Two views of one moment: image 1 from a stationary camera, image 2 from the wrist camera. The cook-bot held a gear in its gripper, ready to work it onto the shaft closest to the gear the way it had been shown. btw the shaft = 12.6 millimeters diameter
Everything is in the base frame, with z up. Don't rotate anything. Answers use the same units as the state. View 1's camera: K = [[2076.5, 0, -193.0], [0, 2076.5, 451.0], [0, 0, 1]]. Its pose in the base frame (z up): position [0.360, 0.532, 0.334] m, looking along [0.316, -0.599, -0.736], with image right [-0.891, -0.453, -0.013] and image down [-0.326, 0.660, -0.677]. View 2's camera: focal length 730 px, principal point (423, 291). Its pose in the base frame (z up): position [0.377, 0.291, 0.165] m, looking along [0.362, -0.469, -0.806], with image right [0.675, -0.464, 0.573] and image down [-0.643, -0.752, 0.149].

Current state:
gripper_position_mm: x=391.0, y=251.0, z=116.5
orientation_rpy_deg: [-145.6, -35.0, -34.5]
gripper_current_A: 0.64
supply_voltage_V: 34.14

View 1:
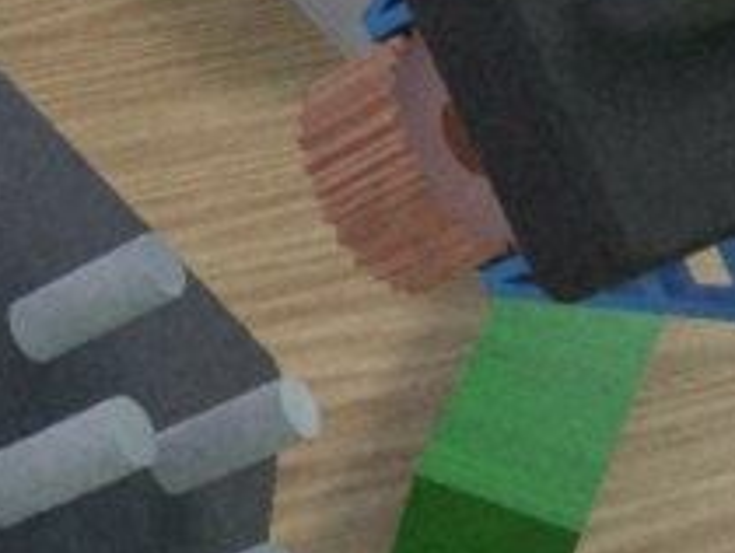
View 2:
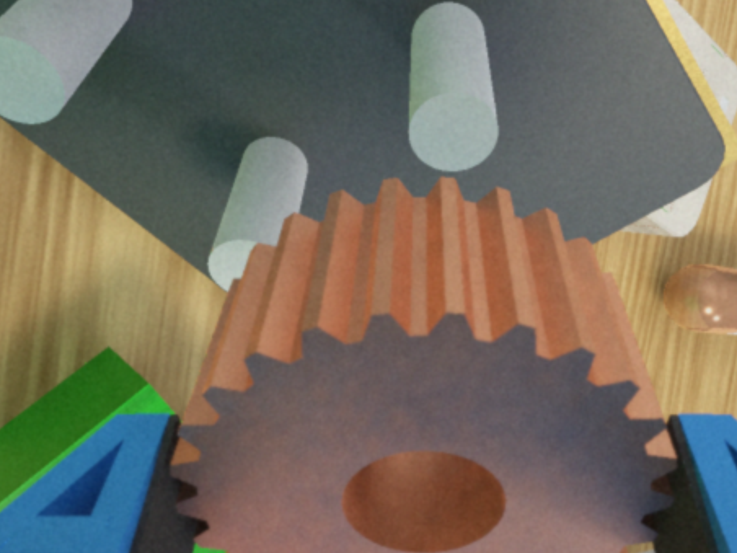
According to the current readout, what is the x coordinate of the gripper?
391.0 mm

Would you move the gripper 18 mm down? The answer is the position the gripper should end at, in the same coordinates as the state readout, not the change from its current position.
x=391.0, y=251.0, z=98.5
